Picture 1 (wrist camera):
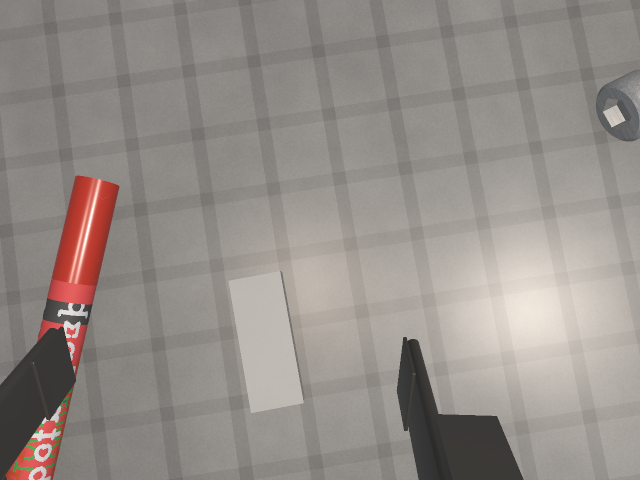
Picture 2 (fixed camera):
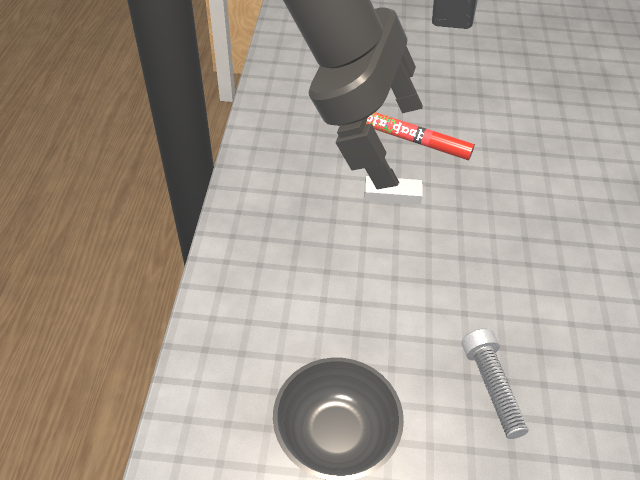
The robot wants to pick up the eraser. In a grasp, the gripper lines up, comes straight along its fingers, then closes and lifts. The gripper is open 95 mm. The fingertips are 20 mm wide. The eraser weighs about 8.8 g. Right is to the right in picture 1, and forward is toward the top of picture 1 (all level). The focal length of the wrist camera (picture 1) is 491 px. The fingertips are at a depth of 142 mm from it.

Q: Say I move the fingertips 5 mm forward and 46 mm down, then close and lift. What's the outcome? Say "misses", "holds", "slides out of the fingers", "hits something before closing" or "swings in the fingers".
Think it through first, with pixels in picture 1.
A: Open fingertips: (130, 322) and (378, 329)
Their height above the table: 9 mm
Way in: clear.
The fingers overlap it by 8 mm from their tips.
Width at the pads: 22 mm
Once gripped, the pads press on it head-on.
Weight: about 8.8 g
Center of mass: (267, 339)
The pads can hold that.
Answer: holds
